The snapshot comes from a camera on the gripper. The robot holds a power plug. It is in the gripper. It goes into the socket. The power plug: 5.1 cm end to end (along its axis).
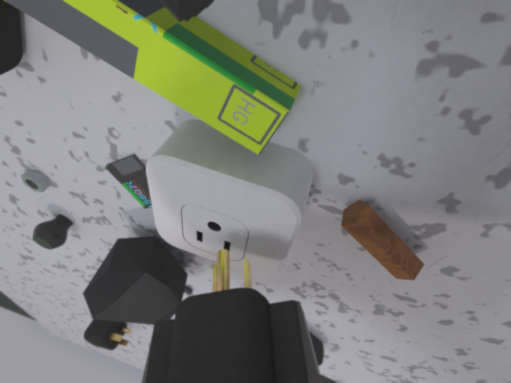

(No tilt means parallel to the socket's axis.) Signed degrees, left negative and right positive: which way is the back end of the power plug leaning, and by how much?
+21.4°
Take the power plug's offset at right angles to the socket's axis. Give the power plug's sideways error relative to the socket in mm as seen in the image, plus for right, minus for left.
+9.5 mm
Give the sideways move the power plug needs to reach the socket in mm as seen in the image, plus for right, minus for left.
-9.5 mm
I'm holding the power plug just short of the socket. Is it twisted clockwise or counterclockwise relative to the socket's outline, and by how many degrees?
Counterclockwise, 22.5 degrees.
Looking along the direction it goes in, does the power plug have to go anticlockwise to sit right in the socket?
No
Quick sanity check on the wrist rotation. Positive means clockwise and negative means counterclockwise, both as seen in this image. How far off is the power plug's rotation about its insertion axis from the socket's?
-22.5°
